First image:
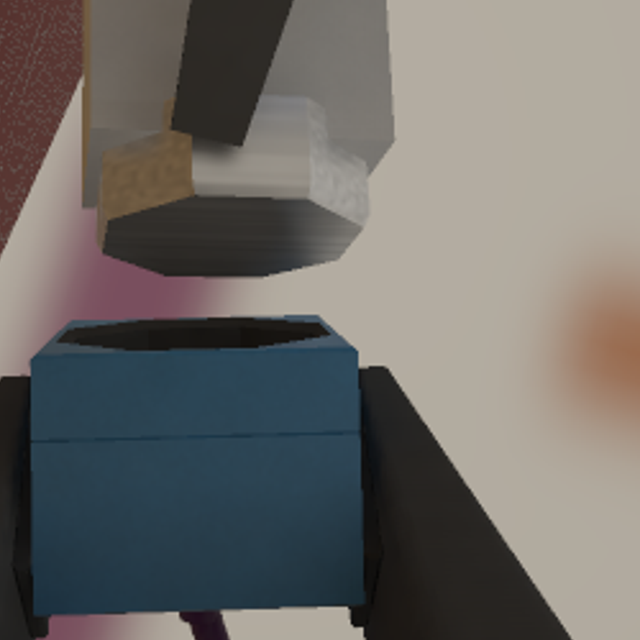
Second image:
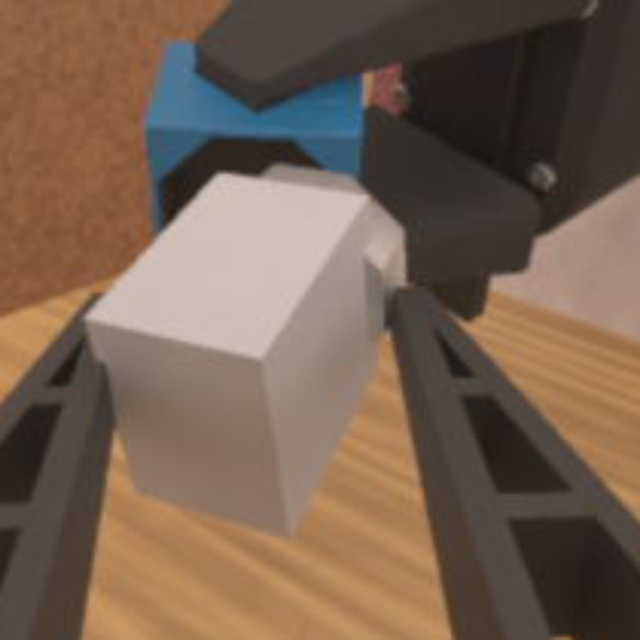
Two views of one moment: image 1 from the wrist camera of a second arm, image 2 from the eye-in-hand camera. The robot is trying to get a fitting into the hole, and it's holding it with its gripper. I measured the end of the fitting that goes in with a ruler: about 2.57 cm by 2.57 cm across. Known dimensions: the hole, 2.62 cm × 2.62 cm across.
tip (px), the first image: (229, 241)
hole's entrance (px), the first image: (194, 332)
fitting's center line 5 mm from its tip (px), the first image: (228, 193)
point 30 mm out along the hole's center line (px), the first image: (189, 53)
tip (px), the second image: (321, 244)
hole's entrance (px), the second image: (252, 217)
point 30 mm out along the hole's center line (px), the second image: (232, 359)
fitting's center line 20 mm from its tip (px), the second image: (260, 333)
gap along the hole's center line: 10.0 mm
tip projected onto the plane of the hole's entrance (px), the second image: (323, 201)
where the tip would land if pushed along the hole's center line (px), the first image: (231, 343)
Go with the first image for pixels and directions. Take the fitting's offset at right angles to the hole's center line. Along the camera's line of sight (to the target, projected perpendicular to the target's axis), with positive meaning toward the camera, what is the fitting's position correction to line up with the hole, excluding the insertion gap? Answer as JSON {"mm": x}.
{"mm": -10.5}
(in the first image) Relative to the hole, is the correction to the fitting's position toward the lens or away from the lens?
Away from the lens
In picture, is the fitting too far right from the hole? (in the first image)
Yes
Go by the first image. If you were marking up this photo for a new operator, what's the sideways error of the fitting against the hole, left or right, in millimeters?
Right, 3.8 mm
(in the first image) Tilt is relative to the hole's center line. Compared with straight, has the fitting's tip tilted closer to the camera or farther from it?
Closer to the camera.
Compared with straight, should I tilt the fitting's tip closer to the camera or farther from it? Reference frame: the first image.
Farther from the camera.
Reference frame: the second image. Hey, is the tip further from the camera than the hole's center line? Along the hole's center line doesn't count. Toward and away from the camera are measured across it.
no
